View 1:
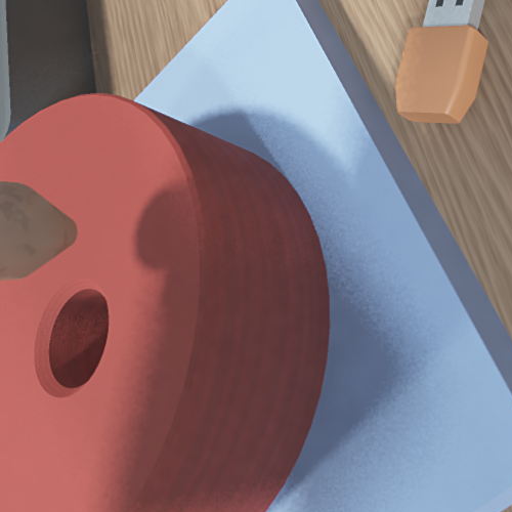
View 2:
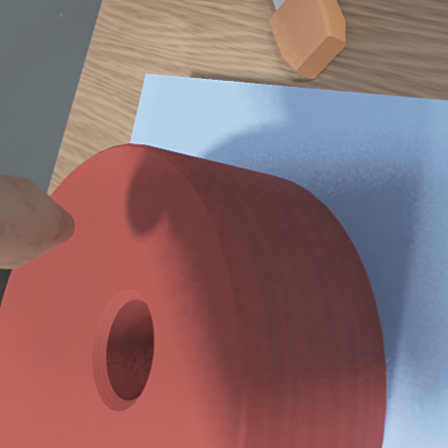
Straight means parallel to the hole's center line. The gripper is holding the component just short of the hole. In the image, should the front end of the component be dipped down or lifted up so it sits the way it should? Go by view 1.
down
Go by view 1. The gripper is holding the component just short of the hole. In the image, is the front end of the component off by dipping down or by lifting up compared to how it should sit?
up
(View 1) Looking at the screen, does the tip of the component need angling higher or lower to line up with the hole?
Lower
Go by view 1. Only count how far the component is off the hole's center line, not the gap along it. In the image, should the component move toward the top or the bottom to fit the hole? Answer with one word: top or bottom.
bottom
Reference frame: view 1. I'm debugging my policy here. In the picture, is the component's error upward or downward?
Upward
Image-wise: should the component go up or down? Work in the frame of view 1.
Down
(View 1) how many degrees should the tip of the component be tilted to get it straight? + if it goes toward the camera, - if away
+11.3°
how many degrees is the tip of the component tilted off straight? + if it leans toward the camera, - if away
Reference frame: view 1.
-11.3°
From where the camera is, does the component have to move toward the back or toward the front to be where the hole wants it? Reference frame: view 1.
back
